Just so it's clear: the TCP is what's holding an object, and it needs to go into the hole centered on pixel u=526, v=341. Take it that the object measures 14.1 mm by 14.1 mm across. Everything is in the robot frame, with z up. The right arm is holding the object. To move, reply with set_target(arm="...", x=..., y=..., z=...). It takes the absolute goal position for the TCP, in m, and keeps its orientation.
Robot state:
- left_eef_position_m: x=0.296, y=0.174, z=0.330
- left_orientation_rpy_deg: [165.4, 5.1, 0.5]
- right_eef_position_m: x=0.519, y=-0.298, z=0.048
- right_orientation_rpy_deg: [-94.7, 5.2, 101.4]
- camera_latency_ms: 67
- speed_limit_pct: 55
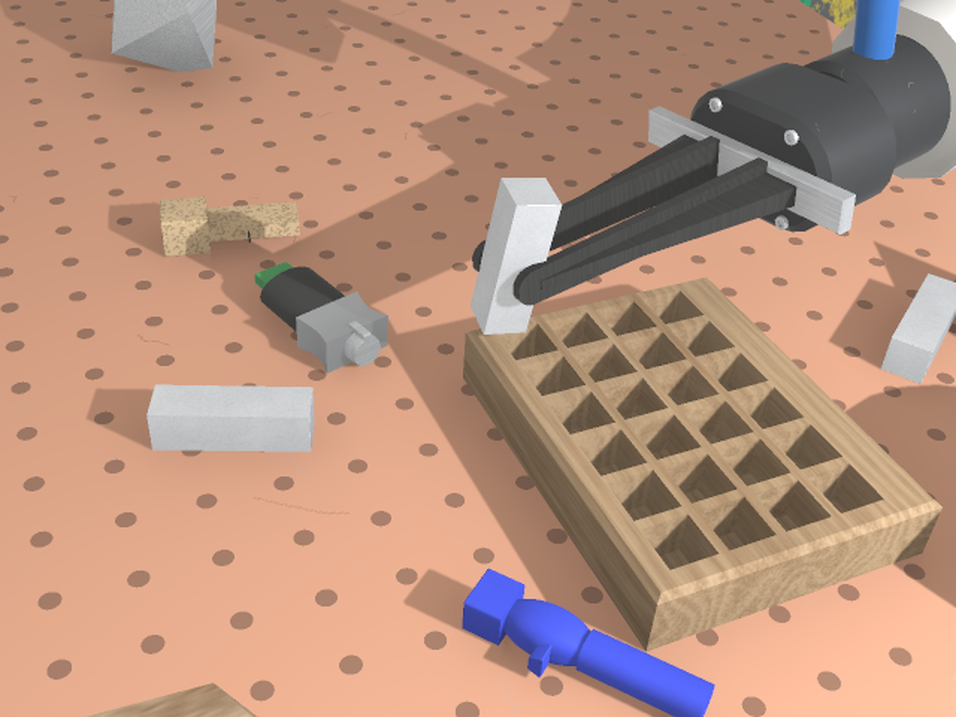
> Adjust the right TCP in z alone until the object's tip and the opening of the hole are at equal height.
set_target(arm="right", x=0.519, y=-0.298, z=0.039)
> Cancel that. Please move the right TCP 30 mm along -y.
set_target(arm="right", x=0.519, y=-0.328, z=0.048)
